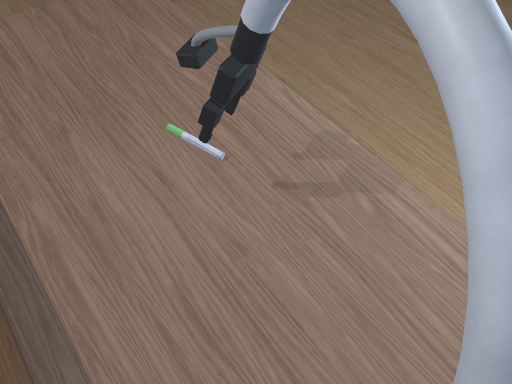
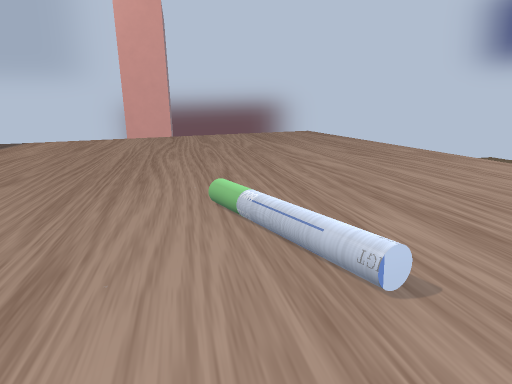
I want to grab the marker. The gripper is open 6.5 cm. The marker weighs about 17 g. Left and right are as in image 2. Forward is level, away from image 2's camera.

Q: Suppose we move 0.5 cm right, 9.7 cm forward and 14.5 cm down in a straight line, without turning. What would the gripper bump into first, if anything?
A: The table
